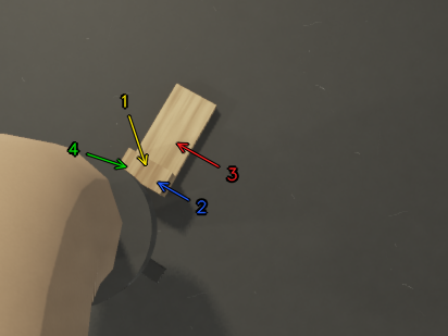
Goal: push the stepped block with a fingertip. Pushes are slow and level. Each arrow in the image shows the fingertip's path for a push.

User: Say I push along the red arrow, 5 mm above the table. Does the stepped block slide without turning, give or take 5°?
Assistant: No
